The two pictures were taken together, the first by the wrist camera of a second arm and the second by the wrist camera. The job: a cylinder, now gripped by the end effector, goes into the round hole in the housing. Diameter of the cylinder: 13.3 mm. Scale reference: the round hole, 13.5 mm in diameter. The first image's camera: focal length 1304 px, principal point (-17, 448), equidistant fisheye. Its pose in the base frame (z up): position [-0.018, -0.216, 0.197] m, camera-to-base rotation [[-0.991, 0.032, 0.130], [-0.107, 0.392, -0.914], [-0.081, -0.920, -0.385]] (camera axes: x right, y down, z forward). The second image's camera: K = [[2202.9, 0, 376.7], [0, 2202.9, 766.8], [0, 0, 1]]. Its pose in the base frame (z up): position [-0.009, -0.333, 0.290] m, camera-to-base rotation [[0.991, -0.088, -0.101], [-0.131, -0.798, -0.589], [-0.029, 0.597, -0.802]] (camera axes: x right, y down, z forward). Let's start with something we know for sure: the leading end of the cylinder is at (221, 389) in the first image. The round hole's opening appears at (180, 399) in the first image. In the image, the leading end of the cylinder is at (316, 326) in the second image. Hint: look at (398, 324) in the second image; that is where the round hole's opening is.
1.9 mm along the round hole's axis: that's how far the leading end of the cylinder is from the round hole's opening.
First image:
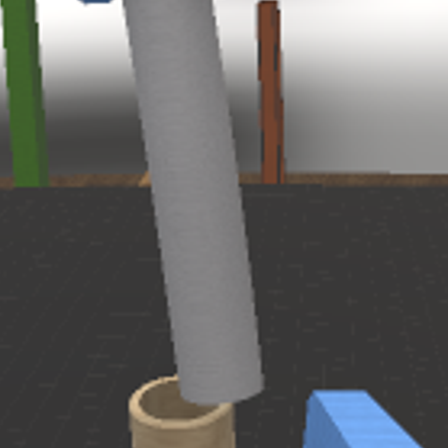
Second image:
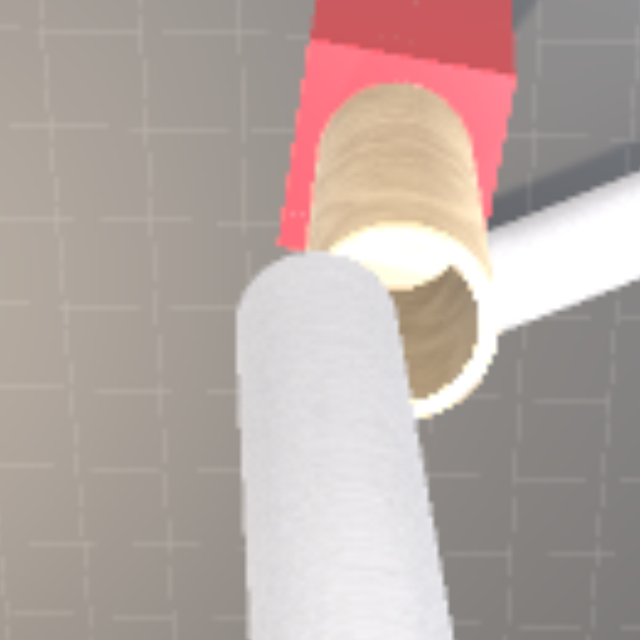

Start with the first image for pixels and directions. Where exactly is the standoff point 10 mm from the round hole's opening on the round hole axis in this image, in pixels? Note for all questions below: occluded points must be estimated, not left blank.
(176, 344)

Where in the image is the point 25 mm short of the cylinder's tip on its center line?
(202, 236)

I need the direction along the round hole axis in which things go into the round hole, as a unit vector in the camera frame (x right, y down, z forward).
[0.14, 0.85, 0.51]

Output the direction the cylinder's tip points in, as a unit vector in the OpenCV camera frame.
[0.17, 0.92, 0.34]

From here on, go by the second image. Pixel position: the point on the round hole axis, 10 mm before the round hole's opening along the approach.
(399, 361)

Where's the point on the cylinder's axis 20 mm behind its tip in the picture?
(329, 447)

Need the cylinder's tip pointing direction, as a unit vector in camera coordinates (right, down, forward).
[-0.07, -0.61, 0.79]

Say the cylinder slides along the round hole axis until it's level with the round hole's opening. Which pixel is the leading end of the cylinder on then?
(317, 320)

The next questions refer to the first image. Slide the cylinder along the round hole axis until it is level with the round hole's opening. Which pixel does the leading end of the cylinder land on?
(222, 400)

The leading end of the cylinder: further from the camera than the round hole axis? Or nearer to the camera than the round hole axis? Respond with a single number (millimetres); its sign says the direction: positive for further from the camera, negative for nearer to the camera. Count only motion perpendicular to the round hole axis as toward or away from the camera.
-1

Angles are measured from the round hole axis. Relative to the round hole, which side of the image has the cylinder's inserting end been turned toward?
Right

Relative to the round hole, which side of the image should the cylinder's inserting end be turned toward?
Left

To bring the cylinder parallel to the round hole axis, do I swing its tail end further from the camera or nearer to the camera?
Nearer

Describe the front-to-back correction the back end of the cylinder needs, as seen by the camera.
Leaning toward the camera

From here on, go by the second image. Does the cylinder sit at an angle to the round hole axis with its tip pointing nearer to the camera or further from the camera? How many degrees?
9.9° nearer

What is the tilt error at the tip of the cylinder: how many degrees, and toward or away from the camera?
9.9° toward the camera
